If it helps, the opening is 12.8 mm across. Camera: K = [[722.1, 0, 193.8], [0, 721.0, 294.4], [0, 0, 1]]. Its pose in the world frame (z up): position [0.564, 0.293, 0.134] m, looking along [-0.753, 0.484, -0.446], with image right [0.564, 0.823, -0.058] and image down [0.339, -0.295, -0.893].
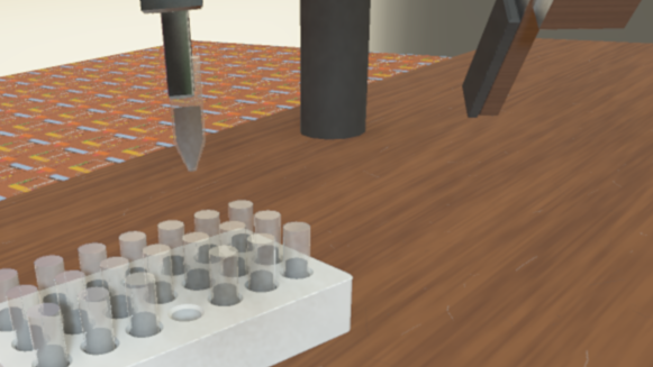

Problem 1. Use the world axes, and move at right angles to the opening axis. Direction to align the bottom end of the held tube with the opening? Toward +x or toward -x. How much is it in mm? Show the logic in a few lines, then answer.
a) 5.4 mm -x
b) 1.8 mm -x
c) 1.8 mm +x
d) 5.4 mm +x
Move to the right ≈ -6.1 mm, along [0.54, 0.84, 0.00]
Move further from the camera ≈ 2.5 mm, along [-0.84, 0.54, 0.00]
x: -6.1 × 0.54 + 2.5 × -0.84 = -5.4 mm
Answer: a
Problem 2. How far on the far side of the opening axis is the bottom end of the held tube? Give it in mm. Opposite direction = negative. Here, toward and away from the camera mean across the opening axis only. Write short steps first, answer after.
Tip at (192, 170), opening at (186, 312)
Gap along the axis ≈ 61.6 mm
Pushed straight in, it lands at (201, 314)
Its miss has a component of 2.8 px nearer to the camera
Scale that way ≈ 1.13 px/mm
Offset = 2.8 / 1.13 = 2.5 mm
Answer: -2.5
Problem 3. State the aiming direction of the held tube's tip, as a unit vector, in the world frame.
[0.09, -0.03, -1.00]
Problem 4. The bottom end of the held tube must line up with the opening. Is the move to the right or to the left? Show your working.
Tip at (192, 170), opening at (186, 312)
Gap along the axis ≈ 61.6 mm
Pushed straight in, it lands at (201, 314)
Its miss has a component of 14.7 px to the right
Scale that way ≈ 2.41 px/mm
Offset = 14.7 / 2.41 = 6.1 mm
Answer: Left
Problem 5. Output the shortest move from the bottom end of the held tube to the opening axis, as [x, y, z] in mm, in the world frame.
[-5.4, -3.8, 0.0]
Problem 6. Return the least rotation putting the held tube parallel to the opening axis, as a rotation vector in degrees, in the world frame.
[2, 5, 0]
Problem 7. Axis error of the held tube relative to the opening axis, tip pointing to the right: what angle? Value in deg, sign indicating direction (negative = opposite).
+1
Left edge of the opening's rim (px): (170, 313)
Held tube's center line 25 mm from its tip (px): (186, 102)
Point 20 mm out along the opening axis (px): (183, 269)
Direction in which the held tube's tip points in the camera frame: [0.08, 0.93, 0.36]
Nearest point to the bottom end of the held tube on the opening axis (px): (175, 169)
